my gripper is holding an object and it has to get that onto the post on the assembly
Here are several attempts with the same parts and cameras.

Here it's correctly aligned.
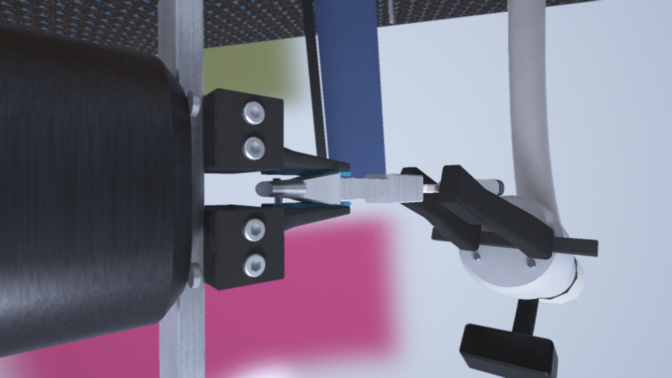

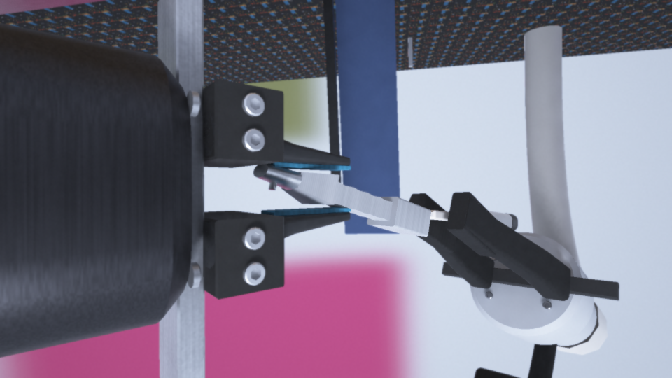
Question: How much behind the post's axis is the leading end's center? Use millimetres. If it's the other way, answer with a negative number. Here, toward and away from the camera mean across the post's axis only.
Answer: -1
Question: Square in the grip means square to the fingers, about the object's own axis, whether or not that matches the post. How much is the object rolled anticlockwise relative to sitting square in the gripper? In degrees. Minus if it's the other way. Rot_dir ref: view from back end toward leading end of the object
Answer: 0.8
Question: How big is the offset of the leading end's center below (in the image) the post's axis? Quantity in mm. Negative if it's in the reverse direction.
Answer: 4
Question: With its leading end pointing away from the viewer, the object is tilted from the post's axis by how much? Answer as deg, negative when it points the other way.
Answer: -3.7
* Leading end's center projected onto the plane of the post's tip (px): [428, 223]
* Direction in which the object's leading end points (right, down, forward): [0.73, 0.25, 0.64]

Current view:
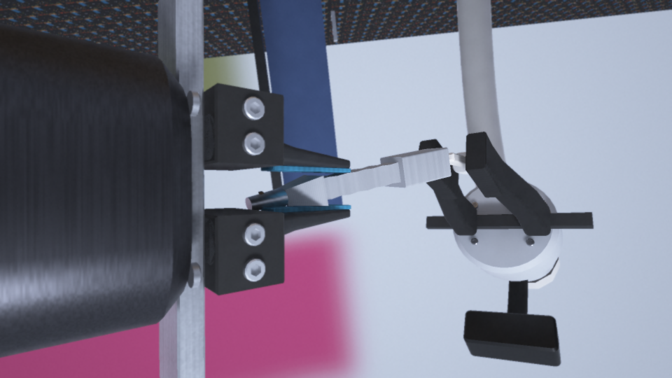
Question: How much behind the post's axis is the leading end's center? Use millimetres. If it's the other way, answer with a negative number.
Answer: -2
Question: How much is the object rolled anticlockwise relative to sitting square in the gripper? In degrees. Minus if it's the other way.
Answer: -2.9
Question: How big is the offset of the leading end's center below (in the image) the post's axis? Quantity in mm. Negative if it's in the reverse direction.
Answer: 3
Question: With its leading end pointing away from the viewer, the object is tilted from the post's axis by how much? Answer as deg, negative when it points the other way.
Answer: -25.5
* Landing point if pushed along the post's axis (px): [449, 164]
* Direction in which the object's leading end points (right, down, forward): [0.88, -0.20, 0.44]

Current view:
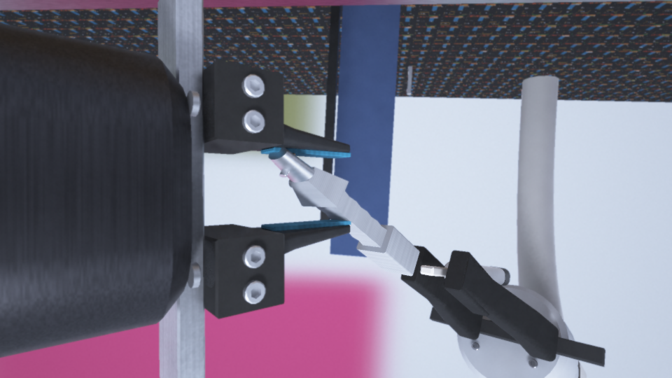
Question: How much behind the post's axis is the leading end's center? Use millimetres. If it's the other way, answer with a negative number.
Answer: 3
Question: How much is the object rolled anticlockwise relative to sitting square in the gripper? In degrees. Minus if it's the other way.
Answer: 0.3
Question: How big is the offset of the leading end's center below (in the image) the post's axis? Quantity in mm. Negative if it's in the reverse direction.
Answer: -3
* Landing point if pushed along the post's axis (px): [420, 263]
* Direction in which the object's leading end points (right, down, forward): [0.58, 0.53, 0.61]
